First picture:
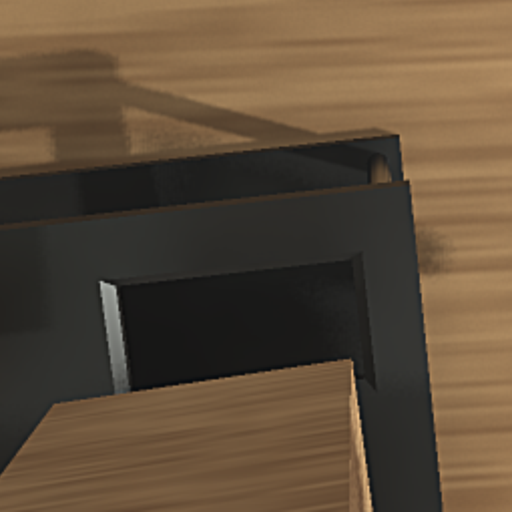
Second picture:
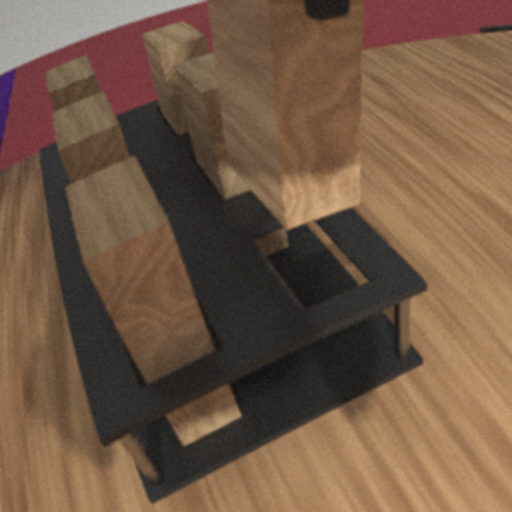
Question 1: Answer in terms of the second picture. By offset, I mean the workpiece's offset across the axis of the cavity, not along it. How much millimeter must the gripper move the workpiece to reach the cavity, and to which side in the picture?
2.1 mm to the right
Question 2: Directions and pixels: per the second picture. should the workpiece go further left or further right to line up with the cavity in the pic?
further right
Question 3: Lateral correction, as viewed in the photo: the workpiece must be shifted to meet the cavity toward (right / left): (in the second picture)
Right
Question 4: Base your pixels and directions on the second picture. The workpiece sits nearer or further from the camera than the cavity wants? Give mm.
Nearer, 1.6 mm.
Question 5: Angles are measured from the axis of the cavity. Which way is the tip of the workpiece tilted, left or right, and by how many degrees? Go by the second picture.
Left, 3 degrees
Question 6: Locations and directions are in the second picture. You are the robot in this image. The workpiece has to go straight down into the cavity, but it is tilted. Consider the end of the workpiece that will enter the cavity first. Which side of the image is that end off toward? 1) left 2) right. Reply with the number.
1
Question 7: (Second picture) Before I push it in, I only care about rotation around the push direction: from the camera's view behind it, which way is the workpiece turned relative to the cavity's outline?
Counterclockwise
